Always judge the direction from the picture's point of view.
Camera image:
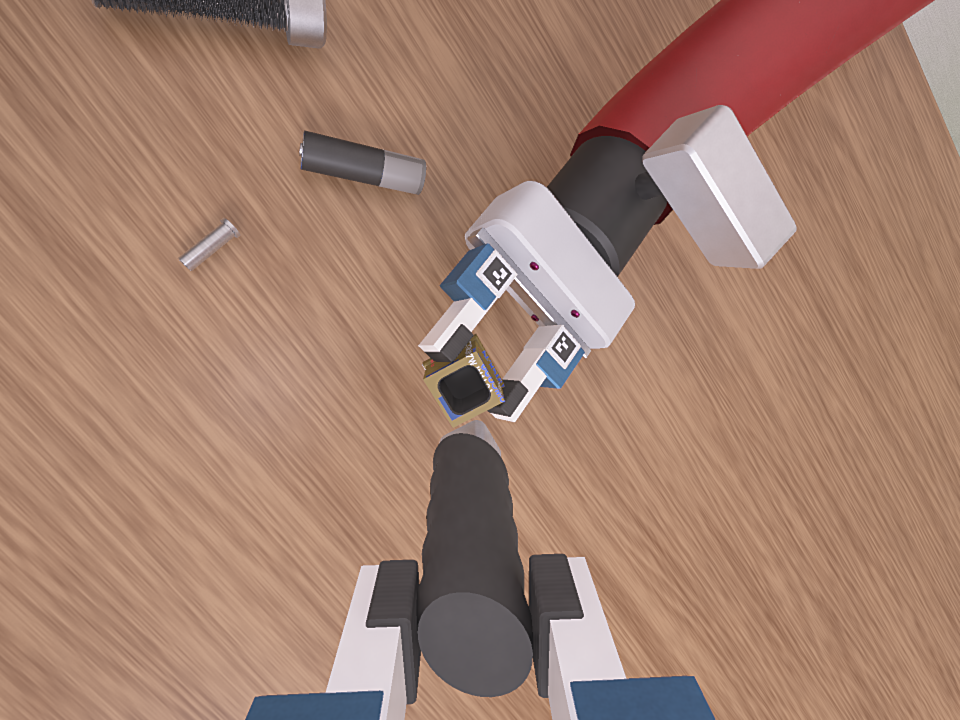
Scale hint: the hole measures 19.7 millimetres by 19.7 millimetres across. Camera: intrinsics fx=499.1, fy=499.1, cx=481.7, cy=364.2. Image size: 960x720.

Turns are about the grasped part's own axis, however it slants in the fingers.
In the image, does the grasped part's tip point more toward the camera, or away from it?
Away
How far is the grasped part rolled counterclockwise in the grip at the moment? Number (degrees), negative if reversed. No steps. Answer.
27
